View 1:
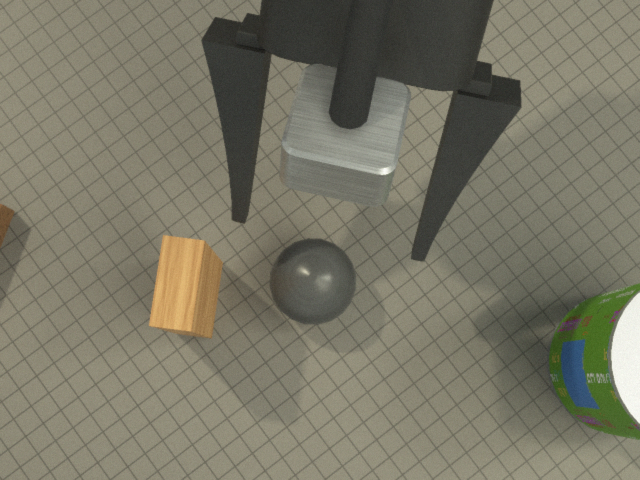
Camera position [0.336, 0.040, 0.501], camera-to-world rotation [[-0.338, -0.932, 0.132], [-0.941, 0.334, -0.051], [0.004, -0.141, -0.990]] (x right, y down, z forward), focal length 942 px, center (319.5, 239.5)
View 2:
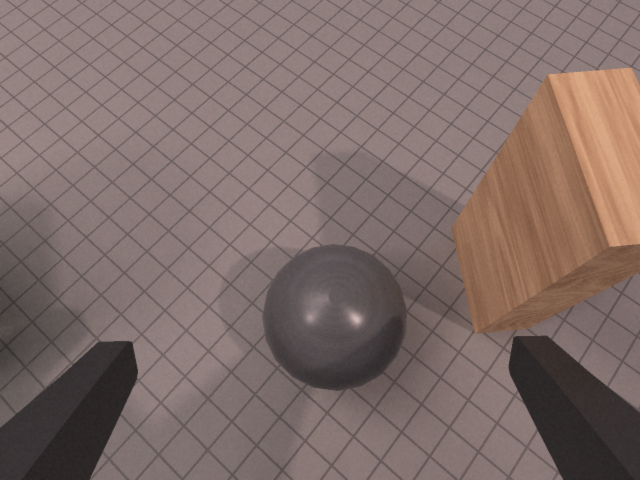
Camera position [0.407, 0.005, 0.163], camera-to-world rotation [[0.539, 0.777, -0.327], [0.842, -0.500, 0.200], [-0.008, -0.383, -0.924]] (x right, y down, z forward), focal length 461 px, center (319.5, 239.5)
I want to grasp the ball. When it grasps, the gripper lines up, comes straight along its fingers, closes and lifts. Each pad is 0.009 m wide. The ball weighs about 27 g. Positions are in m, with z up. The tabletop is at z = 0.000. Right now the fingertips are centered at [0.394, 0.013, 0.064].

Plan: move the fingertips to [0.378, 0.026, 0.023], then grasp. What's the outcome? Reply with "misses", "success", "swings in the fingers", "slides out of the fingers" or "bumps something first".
success

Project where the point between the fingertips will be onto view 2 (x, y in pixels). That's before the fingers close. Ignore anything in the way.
[331, 306]

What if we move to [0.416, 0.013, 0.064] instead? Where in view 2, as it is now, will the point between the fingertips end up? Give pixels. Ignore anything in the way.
[384, 452]

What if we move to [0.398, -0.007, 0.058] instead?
[256, 427]

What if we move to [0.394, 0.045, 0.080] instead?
[461, 250]
